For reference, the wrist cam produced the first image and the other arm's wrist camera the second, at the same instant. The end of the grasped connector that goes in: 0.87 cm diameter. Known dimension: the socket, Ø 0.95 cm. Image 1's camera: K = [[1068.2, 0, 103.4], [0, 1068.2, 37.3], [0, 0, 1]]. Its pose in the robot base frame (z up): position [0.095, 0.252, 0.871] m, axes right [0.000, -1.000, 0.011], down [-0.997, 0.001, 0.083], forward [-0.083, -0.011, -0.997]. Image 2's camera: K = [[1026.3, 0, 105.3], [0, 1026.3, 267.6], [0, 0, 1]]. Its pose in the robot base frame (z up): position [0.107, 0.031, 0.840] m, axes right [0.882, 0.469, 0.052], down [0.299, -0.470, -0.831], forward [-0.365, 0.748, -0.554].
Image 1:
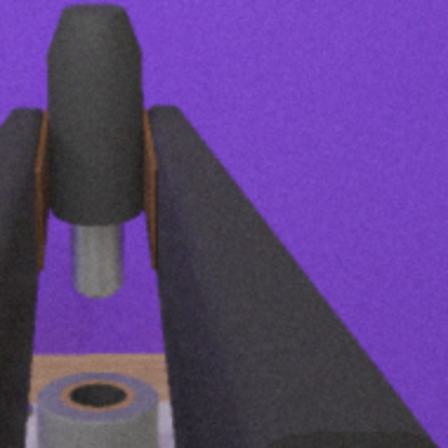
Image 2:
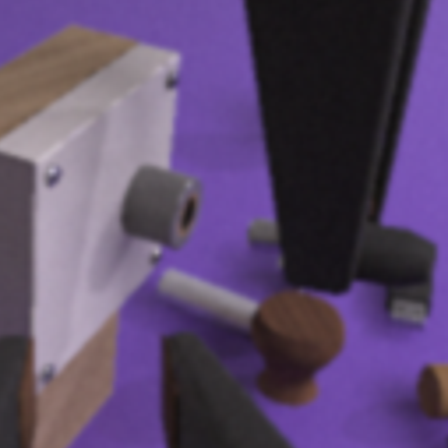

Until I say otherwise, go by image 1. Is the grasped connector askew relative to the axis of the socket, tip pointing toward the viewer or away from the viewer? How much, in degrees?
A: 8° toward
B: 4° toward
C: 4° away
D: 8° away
D
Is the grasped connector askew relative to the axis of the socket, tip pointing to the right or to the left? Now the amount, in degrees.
Right, 1°
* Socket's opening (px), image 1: (97, 395)
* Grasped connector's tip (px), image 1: (97, 289)
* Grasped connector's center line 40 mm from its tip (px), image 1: (94, 48)
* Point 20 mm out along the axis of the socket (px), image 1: (97, 275)
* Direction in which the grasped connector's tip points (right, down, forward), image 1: [0.01, 0.97, 0.22]
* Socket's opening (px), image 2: (188, 214)
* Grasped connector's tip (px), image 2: (250, 233)
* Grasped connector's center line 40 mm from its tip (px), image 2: (406, 259)
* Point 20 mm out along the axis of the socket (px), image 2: (258, 236)
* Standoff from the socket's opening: 1.77 cm
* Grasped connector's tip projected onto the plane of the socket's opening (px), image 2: (188, 214)
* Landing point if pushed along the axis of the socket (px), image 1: (98, 395)
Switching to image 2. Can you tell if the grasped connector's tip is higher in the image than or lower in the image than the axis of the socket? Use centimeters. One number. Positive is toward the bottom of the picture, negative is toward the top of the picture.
-0.01
